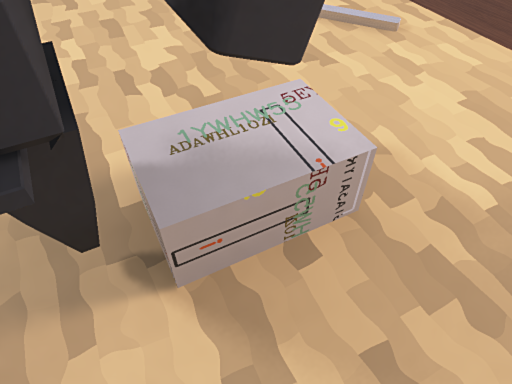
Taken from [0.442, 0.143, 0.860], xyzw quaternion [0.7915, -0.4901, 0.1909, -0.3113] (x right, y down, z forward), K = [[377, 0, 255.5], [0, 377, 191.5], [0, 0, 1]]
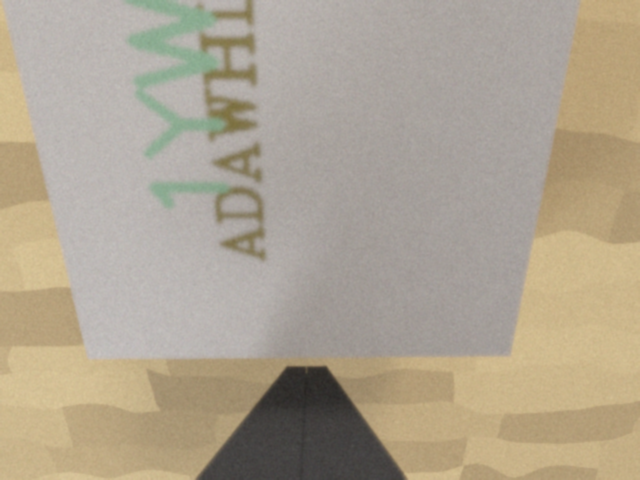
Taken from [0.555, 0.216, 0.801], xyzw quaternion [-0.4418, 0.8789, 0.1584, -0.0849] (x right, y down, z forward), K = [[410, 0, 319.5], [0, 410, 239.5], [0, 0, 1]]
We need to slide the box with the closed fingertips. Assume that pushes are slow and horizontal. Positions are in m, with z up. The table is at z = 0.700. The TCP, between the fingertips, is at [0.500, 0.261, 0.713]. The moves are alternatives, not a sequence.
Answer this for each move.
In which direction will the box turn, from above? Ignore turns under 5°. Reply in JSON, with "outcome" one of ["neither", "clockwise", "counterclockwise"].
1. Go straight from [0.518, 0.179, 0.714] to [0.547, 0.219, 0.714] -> {"outcome": "clockwise"}
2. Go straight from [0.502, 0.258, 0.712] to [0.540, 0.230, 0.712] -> {"outcome": "neither"}
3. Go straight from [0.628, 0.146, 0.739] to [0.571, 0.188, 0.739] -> {"outcome": "clockwise"}
